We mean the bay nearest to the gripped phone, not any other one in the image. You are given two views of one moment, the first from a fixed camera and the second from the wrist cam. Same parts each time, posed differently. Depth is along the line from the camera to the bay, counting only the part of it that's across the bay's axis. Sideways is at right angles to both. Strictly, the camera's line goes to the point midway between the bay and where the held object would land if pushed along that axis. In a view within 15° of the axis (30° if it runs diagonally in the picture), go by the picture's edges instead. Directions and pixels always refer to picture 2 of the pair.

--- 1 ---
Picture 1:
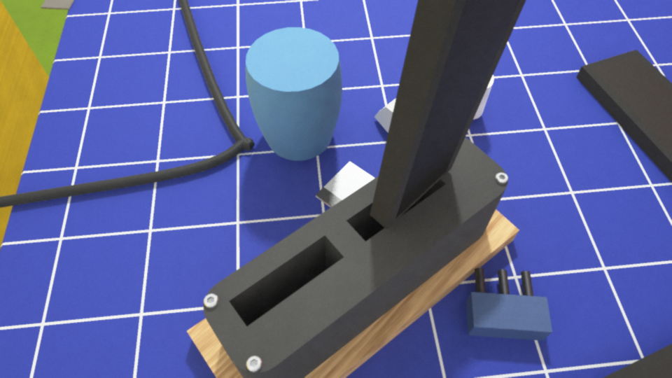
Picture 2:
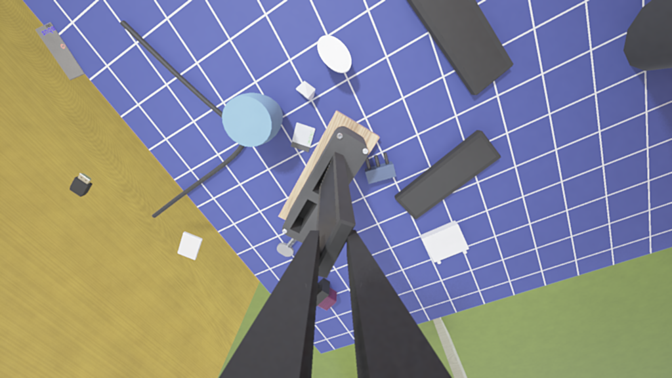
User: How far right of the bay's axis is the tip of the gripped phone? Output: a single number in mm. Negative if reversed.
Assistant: 3.1

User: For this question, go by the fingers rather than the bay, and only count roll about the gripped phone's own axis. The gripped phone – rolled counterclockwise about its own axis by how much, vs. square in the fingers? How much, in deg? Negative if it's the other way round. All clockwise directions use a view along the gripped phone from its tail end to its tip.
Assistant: -23

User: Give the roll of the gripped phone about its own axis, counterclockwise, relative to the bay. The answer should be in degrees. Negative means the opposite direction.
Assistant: 7

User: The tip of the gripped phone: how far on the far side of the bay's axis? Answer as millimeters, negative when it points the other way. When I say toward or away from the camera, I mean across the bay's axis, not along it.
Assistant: -7.5
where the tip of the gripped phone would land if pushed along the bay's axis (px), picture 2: [331, 171]

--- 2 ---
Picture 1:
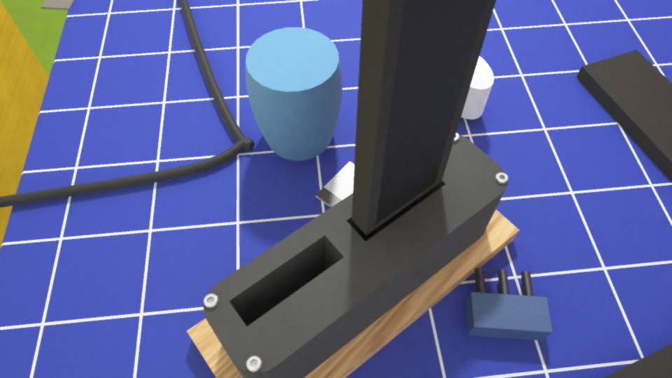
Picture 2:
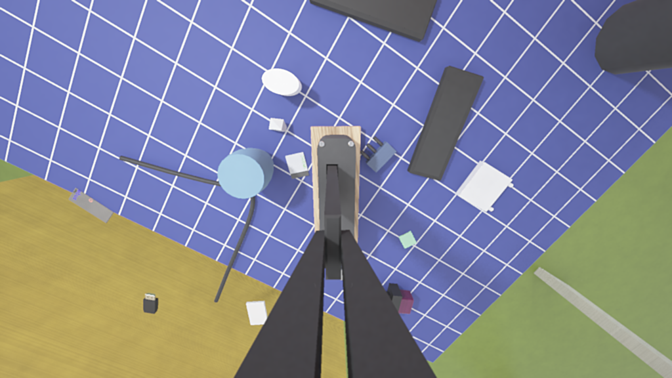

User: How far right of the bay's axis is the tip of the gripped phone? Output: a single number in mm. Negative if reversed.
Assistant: 0.0

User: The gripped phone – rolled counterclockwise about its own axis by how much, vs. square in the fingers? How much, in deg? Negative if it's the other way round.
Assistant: 0

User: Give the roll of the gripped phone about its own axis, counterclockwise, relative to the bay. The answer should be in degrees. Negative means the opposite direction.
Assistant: 0

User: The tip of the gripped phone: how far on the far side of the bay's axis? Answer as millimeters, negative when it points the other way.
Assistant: 0.0
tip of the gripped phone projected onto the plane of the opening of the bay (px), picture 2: [332, 185]

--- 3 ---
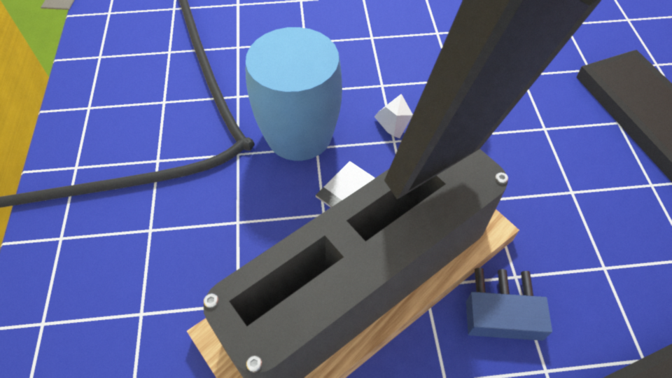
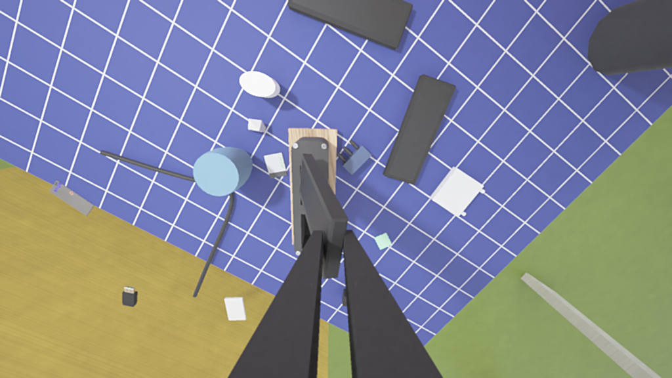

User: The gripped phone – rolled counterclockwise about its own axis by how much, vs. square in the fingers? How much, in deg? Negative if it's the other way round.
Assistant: -8

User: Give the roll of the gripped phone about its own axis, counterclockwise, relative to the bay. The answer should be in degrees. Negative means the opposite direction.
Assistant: -5

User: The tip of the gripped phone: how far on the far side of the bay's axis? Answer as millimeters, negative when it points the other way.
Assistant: -17.5
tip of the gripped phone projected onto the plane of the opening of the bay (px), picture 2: [306, 170]
